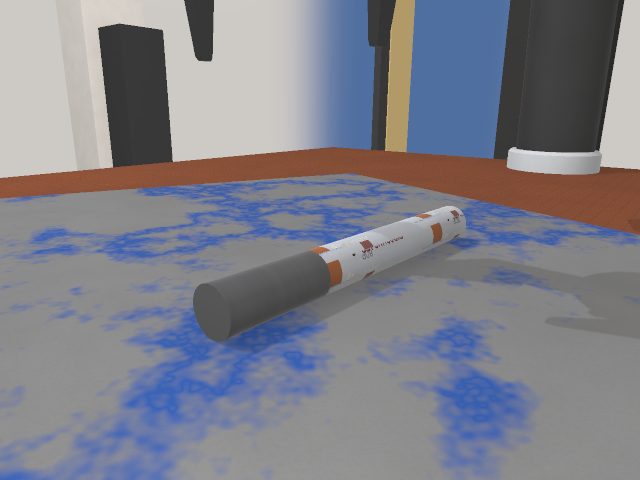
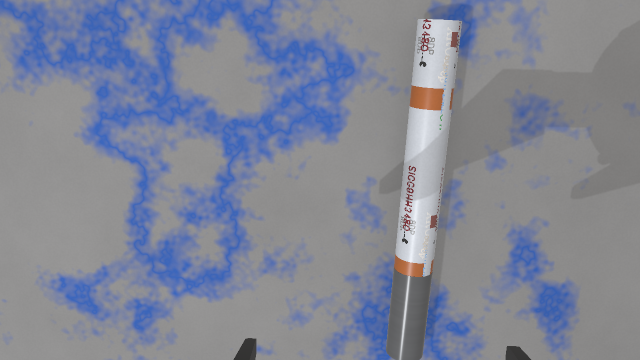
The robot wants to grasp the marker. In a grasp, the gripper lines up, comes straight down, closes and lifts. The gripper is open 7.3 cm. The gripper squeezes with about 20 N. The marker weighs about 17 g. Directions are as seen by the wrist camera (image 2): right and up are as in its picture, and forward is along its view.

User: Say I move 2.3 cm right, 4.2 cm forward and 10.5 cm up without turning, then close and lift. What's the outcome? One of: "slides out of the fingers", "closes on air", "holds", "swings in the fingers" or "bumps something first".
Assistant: holds

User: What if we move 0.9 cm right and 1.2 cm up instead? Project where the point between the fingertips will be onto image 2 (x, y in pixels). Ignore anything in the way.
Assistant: (412, 307)

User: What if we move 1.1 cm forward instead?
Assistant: (376, 337)
